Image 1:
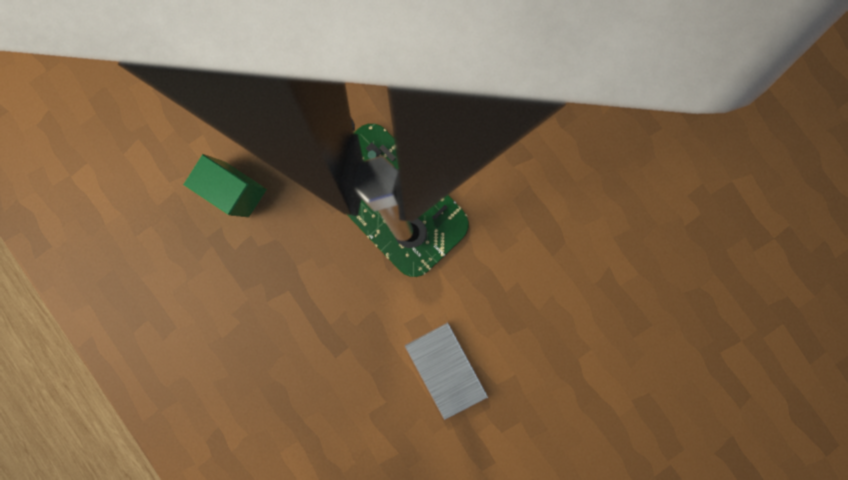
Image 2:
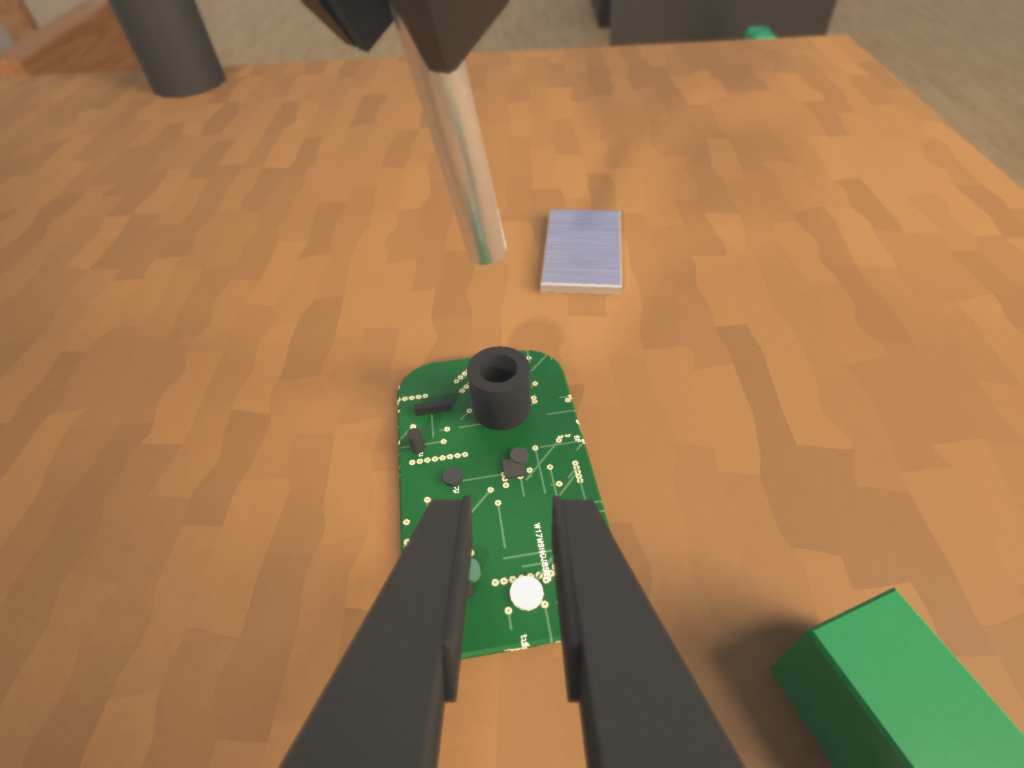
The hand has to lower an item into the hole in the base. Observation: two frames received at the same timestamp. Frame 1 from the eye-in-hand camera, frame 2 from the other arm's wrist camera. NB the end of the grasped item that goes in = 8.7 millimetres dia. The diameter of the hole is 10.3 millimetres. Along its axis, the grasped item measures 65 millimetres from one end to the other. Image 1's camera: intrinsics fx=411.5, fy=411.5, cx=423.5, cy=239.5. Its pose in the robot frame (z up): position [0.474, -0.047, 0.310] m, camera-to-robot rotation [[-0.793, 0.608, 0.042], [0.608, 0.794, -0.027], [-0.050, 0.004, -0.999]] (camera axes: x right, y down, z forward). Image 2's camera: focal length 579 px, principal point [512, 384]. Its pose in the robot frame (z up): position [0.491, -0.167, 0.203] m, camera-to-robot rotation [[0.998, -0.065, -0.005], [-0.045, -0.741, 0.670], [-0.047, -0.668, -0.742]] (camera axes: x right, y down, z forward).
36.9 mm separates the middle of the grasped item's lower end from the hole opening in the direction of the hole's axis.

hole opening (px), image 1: [410, 232]
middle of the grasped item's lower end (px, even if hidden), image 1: [403, 231]
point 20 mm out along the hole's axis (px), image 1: [406, 231]
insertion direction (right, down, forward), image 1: [0.05, 0.00, 1.00]
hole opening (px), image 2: [498, 368]
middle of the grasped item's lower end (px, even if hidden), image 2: [487, 251]
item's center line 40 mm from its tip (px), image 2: [440, 76]
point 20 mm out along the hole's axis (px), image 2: [492, 310]
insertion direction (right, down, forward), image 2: [0.05, 0.67, 0.74]
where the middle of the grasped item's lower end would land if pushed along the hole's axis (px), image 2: [497, 368]
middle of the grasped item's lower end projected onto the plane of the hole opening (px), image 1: [410, 232]

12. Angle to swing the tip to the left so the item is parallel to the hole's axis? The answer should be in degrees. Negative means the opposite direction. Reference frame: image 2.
7

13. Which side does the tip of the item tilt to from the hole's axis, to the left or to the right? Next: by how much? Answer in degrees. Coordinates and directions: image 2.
right, 7°

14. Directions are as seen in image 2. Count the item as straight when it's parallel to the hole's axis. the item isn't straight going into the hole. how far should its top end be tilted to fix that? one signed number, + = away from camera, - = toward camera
+11°
